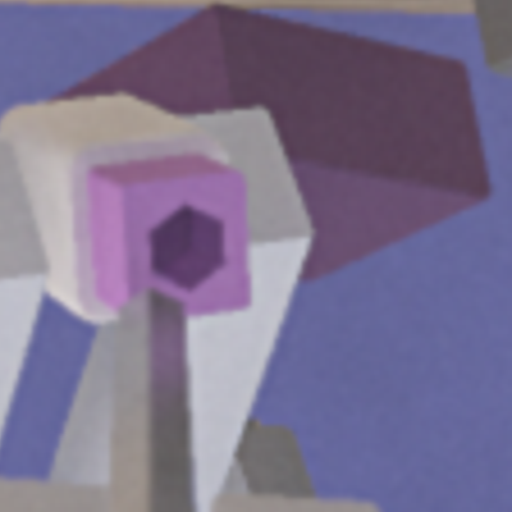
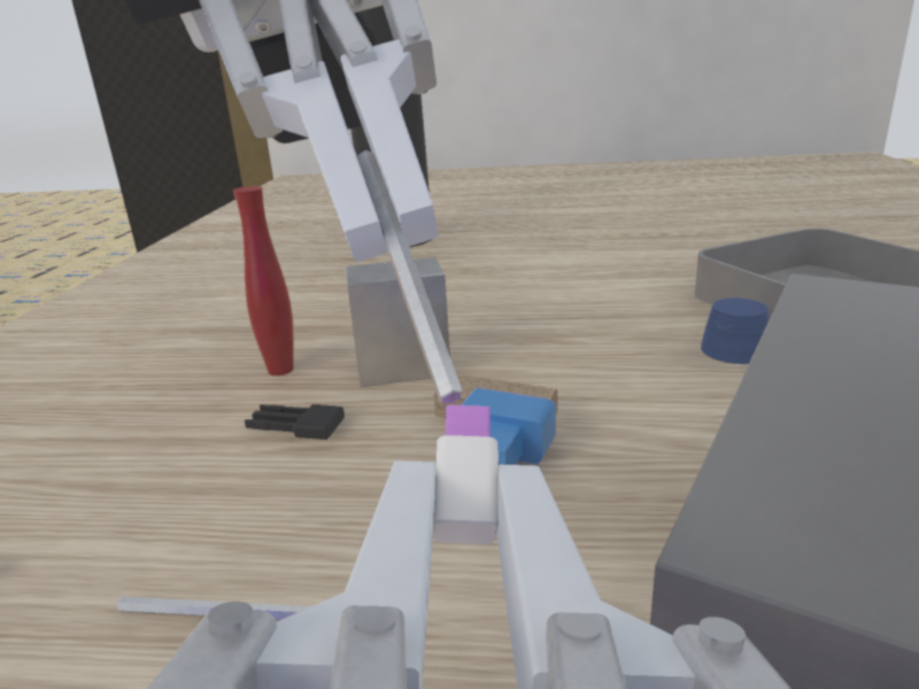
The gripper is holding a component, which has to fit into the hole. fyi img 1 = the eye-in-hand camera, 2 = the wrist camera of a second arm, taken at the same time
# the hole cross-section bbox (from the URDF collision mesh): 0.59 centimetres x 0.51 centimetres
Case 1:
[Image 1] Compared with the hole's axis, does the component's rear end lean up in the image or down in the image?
Down
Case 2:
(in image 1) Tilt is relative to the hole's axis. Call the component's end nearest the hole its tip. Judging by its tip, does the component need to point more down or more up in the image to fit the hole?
down
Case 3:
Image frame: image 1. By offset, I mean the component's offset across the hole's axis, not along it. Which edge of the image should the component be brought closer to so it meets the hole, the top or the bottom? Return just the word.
top
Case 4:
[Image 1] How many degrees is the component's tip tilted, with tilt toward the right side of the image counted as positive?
19°
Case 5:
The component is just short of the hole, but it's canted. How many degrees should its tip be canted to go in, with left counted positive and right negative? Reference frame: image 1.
+19°
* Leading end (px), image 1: (152, 323)
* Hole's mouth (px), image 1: (187, 248)
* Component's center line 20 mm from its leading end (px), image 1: (153, 426)
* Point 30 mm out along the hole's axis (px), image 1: (378, 359)
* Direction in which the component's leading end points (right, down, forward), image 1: [-0.02, -0.18, 0.98]
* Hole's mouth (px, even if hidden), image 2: (467, 416)
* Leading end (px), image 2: (451, 398)
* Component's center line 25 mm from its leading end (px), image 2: (416, 300)
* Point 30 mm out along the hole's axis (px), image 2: (469, 299)
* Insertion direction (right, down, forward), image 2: [-0.03, 0.83, -0.56]
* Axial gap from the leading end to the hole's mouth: 2 mm
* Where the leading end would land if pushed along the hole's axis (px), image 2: (451, 406)
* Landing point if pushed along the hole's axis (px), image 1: (143, 317)
